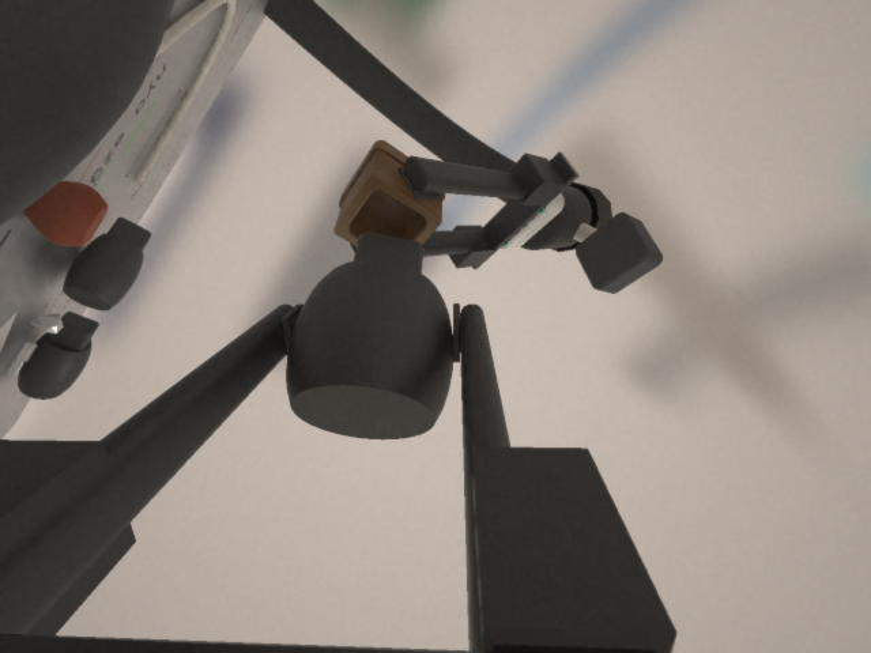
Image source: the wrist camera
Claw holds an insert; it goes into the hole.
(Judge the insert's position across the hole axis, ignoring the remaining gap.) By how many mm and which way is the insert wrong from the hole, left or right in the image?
3 mm right
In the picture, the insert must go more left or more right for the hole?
More left
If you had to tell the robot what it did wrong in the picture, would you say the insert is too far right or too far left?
I'd say it's too far right.
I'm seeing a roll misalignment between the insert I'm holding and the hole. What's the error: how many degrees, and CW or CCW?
24° CCW
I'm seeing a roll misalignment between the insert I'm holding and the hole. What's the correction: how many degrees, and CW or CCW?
24° CW
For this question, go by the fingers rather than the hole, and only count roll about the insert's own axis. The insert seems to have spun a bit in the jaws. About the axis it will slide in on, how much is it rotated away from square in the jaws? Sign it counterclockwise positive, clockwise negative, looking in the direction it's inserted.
-14°
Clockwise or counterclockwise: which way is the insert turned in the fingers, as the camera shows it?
clockwise
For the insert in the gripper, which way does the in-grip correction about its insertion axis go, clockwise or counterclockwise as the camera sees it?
counterclockwise
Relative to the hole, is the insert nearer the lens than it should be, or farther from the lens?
Farther
